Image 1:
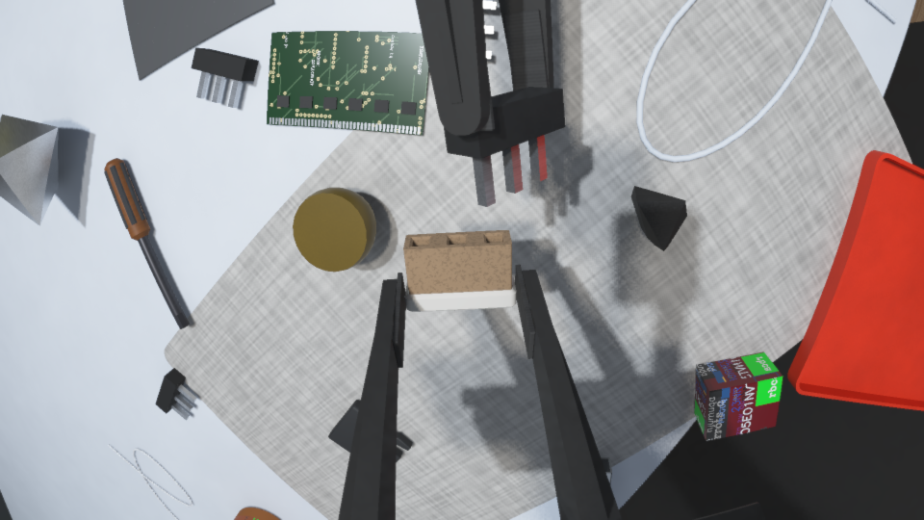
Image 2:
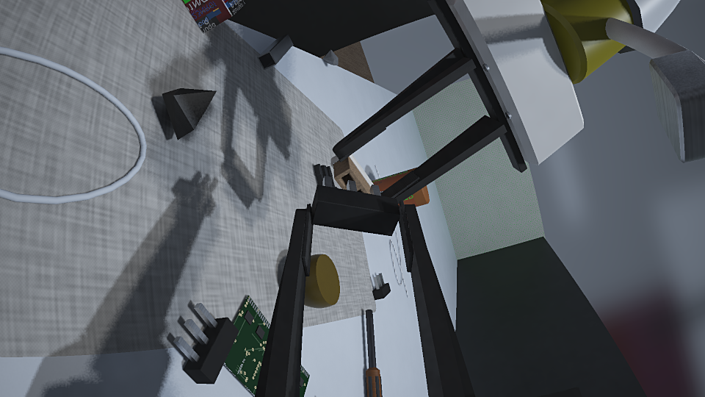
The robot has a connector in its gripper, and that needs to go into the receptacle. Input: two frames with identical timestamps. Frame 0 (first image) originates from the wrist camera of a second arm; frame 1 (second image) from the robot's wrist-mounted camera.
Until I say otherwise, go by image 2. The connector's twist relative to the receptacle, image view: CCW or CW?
CCW
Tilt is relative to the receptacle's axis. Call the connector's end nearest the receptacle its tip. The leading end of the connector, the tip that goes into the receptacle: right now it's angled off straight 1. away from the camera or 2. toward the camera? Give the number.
2
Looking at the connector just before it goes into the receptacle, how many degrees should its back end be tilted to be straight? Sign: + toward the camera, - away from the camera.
+5°
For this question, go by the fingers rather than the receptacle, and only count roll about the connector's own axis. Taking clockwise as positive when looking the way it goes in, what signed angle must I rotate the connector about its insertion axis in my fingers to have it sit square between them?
-17°
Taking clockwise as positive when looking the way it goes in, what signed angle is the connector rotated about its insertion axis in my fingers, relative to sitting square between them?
17°
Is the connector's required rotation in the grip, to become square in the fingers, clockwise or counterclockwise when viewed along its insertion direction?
Counterclockwise
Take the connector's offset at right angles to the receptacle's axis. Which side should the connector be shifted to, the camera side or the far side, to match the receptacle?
The far side, 18 mm.
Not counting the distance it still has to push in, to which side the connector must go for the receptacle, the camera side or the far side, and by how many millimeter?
To the far side, 18 mm.
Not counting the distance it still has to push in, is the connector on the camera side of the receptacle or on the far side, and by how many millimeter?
On the camera side, 18 mm.
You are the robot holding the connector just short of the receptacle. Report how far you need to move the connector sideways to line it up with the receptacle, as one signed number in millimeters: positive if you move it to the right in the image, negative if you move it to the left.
+3 mm
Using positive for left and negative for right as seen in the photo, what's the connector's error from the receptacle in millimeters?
+3 mm
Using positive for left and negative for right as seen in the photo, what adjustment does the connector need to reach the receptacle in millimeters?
-3 mm
